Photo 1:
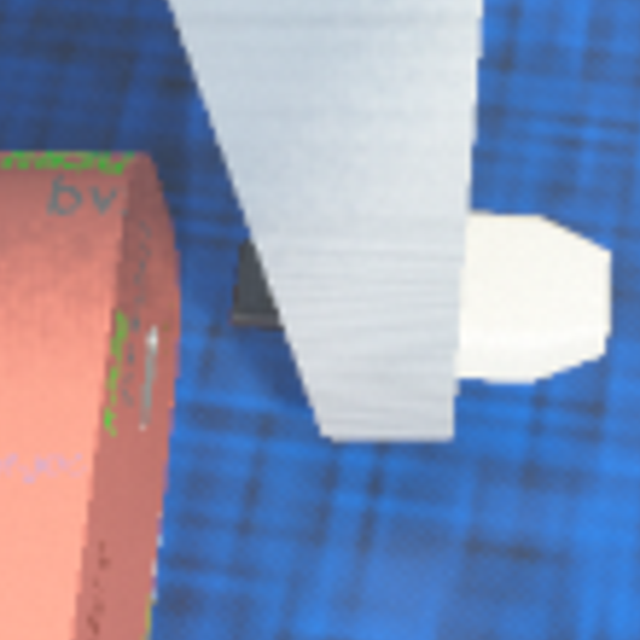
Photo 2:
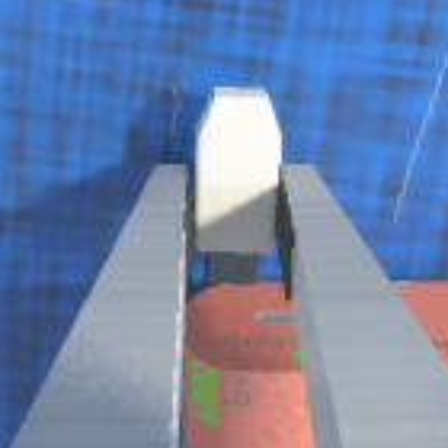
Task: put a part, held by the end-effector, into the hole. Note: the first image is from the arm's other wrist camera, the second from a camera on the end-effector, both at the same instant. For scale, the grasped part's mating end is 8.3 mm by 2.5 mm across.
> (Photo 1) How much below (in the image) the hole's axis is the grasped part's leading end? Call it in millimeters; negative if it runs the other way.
-7.8
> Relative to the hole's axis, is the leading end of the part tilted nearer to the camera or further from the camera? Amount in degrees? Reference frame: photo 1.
Further, 1°
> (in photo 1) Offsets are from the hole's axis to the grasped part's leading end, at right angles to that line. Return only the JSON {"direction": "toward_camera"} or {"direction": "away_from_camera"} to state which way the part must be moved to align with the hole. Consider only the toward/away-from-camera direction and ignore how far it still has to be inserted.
{"direction": "toward_camera"}
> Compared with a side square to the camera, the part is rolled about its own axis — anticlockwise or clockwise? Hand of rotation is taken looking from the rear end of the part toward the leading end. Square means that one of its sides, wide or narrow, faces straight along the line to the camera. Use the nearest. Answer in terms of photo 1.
Clockwise
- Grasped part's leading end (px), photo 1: (236,283)
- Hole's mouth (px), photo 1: (149,375)
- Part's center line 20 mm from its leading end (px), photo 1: (472,296)
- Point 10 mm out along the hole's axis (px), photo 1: (269,378)
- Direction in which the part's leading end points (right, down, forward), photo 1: [-1.00, -0.06, 0.05]
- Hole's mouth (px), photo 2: (283,316)
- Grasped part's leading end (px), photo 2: (230,281)
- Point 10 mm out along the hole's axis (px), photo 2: (285,260)
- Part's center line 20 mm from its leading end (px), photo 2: (236,163)
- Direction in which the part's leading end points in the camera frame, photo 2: [-0.04, 0.94, 0.34]
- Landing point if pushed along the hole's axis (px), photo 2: (230,318)
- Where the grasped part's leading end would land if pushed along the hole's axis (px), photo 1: (158,282)
